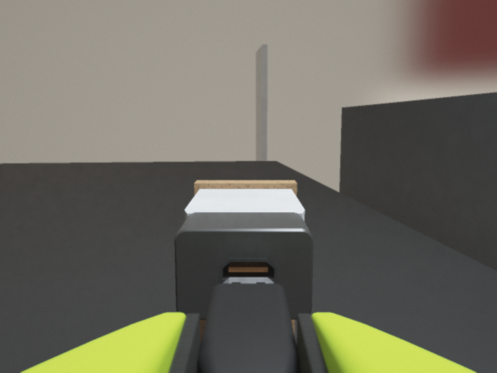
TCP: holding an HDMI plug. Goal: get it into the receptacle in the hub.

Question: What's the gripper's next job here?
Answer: It's lined up and straight, so slide it straight in.
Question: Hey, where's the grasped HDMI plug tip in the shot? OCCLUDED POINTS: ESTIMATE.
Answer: (248, 285)
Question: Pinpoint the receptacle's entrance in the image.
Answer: (248, 270)
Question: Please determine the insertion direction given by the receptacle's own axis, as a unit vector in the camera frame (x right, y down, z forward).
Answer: [0.00, -0.14, 0.99]
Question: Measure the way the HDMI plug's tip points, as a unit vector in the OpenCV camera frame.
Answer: [0.00, -0.15, 0.99]
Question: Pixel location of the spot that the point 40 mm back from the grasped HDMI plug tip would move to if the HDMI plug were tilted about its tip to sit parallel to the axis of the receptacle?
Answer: (248, 369)
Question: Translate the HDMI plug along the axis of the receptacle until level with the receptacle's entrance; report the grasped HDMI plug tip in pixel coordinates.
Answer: (248, 270)
